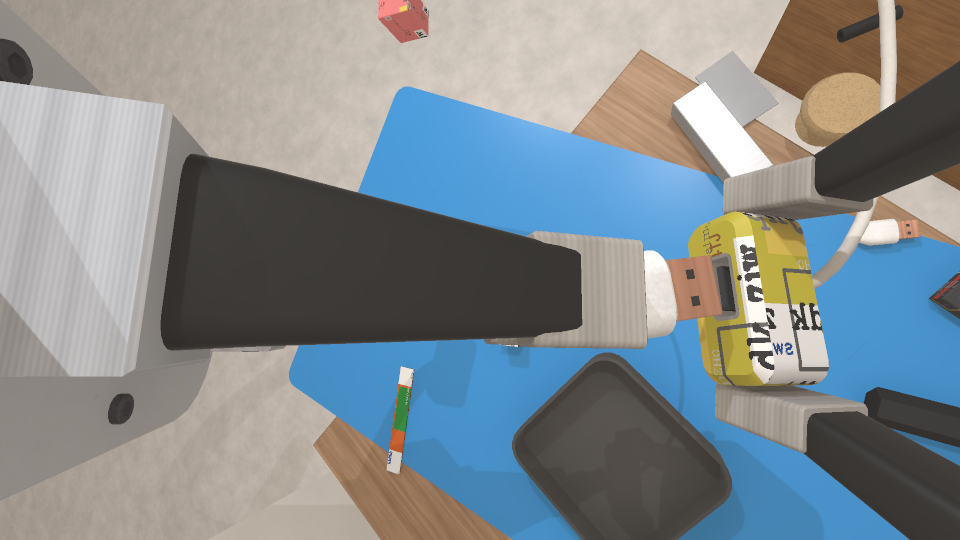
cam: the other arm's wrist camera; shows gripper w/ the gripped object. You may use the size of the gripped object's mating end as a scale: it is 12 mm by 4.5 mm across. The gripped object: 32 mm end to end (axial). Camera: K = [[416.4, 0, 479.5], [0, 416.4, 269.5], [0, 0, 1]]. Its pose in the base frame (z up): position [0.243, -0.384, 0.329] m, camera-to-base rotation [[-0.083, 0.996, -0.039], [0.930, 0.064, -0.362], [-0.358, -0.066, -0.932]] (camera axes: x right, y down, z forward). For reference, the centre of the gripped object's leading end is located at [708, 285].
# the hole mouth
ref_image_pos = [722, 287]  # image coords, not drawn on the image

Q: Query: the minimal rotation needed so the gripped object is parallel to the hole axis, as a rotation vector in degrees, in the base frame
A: [-2, -6, -8]
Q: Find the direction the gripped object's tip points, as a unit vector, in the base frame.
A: [-0.19, 0.81, -0.55]
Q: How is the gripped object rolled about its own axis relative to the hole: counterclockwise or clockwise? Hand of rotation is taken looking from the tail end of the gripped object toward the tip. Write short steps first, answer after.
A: Across its tip, its midline runs from [703, 256] to [714, 314]
Matched to the hole, that would run from [701, 257] to [716, 314]
So it's rolled about 5° clockwise
=> clockwise
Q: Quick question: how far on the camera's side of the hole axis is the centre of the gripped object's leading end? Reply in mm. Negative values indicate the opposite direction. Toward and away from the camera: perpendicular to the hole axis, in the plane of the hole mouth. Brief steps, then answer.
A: Tip at [708, 285], hole at [722, 287]
Gap along the axis ≈ 5.8 mm
Pushed straight in, it lands at [732, 286]
Its miss has a component of 9.7 px toward the camera
Scale that way ≈ 3.98 px/mm
Offset = 9.7 / 3.98 = 2.4 mm
=> 2.4
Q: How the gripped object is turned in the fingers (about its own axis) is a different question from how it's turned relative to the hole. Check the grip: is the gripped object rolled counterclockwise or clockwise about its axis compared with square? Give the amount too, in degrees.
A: 0°
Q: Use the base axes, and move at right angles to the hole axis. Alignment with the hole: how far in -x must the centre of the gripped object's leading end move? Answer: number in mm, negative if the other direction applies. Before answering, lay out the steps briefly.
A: Move down in the image ≈ 0.2 mm, along [1.00, 0.01, -0.04]
Move away from the camera ≈ 2.4 mm, along [-0.03, -0.59, -0.80]
x: 0.2 × 1.0 + 2.4 × -0.03 = 0.1 mm
=> -0.1
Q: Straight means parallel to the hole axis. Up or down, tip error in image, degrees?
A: Up 10°
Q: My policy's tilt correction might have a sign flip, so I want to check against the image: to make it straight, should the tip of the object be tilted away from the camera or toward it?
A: The tip should be tilted away from the camera.
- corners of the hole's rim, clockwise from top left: [709, 261], [727, 255], [736, 315], [716, 318]
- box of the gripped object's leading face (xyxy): [695, 254, 723, 315]
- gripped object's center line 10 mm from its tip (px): [666, 291]
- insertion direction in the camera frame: [0.96, 0.06, 0.26]
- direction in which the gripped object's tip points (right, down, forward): [0.97, -0.11, 0.23]
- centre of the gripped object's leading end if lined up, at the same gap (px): [699, 285]
